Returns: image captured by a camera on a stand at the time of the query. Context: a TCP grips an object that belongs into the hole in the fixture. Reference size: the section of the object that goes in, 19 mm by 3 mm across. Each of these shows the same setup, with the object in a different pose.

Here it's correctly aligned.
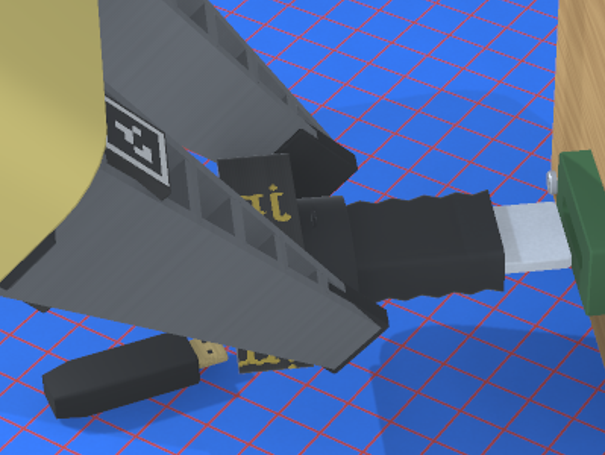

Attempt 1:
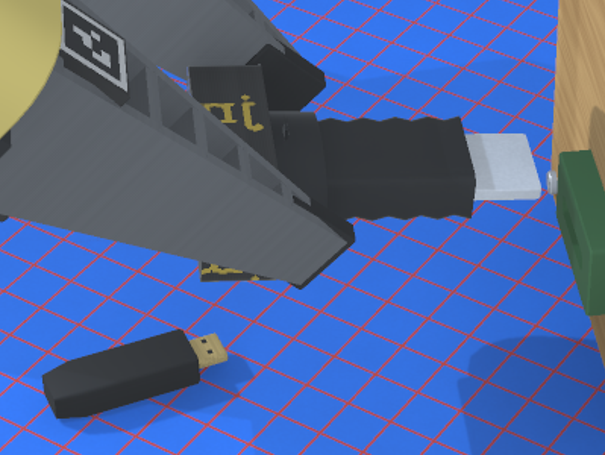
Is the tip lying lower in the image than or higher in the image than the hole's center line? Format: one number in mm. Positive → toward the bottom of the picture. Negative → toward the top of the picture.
-14.5
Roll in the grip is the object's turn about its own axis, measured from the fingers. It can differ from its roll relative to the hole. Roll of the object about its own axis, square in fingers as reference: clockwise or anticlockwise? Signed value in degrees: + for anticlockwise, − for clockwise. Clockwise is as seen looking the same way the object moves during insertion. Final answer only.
0

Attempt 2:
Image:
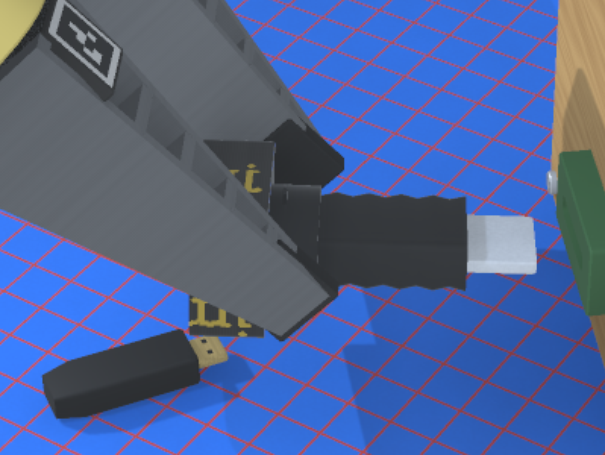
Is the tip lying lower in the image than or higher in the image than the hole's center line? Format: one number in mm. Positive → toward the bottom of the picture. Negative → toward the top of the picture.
1.7
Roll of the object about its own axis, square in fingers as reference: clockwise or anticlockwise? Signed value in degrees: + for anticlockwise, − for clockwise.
0

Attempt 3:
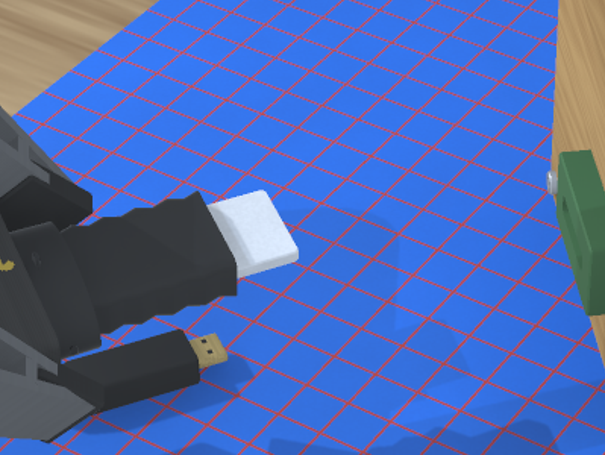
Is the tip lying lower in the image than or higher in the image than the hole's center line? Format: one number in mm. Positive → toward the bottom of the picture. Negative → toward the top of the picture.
-7.1
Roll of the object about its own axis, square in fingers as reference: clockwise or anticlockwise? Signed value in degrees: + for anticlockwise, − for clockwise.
3

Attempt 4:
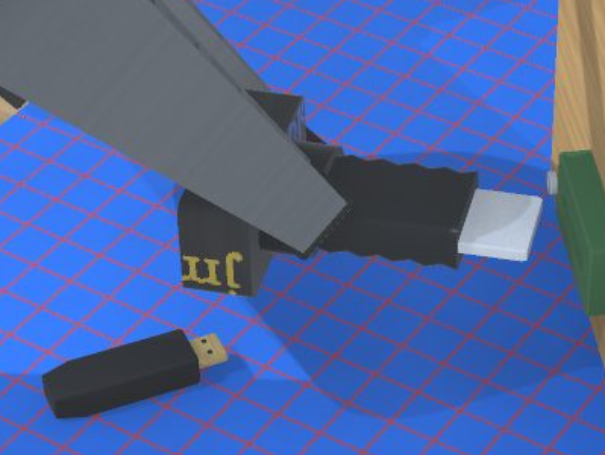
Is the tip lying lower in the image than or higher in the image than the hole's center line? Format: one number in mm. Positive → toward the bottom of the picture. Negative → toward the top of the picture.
-1.5
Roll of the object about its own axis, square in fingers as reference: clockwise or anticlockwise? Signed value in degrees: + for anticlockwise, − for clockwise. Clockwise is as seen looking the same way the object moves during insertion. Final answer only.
-25

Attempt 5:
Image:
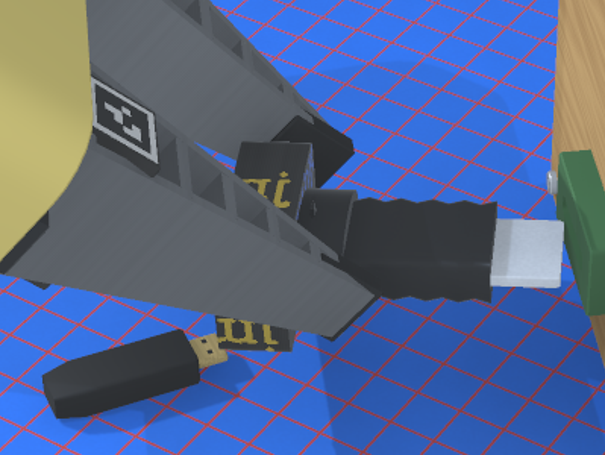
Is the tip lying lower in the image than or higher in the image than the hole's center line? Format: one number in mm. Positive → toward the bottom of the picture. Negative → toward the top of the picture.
4.1
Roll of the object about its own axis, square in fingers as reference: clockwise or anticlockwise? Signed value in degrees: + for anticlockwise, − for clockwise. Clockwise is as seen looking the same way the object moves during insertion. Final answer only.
0

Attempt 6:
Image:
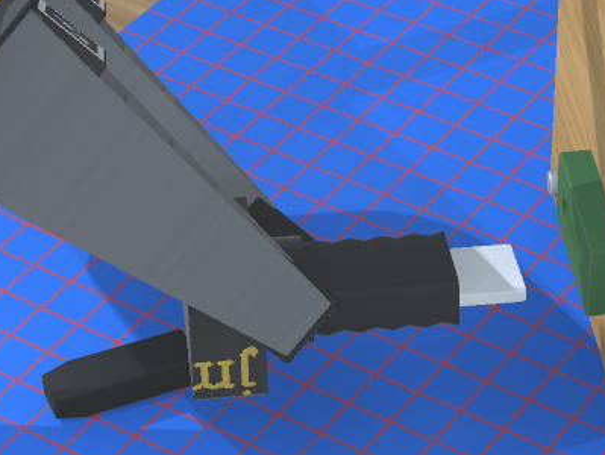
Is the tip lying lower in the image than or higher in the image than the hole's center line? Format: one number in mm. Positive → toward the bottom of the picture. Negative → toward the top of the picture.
7.0
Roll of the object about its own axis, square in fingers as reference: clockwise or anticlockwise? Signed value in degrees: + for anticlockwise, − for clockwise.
-18

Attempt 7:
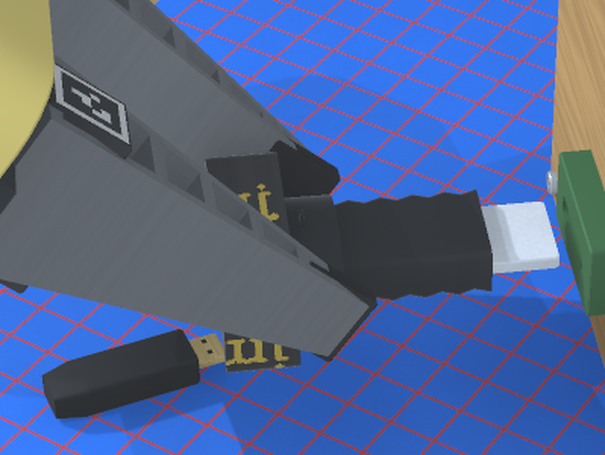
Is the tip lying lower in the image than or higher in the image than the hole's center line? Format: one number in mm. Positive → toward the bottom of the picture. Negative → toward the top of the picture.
-0.2
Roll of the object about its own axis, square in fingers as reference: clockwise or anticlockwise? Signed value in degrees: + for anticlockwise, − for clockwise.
-9
